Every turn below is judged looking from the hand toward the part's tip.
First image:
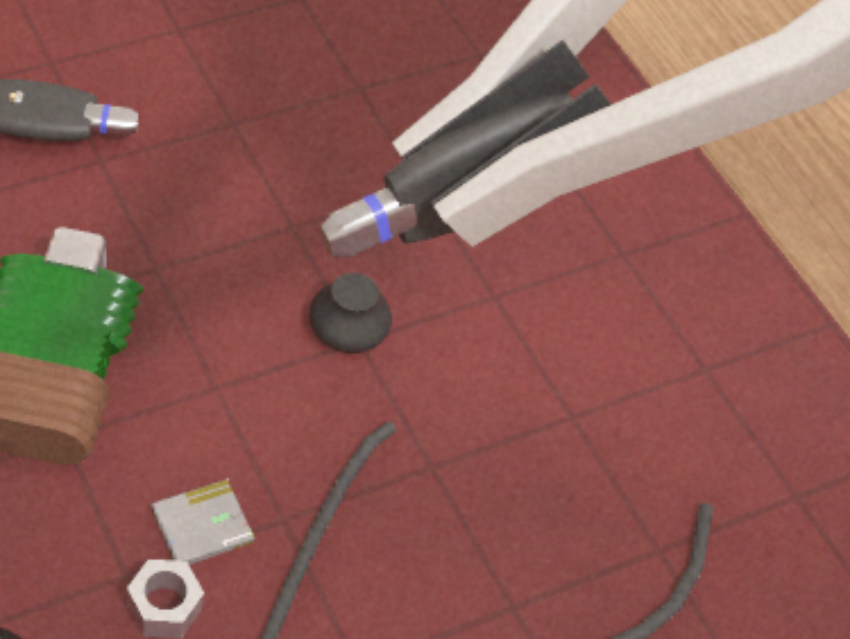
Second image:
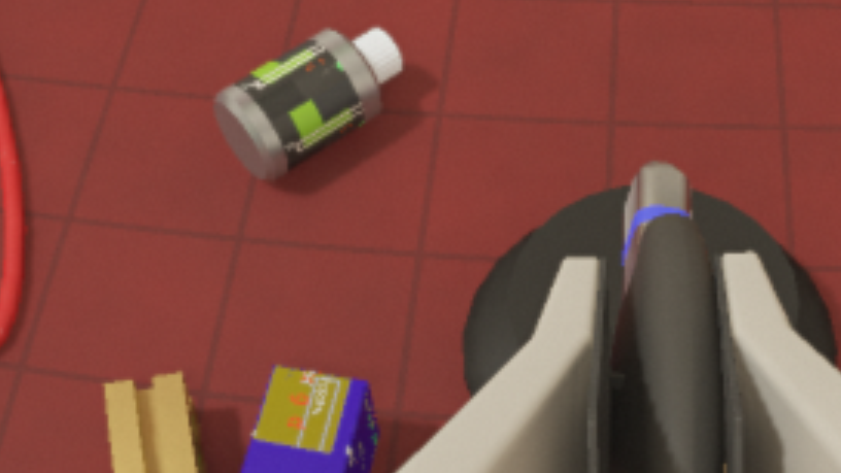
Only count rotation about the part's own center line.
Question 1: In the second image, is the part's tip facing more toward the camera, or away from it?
Away

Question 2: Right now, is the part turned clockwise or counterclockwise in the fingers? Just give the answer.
Clockwise
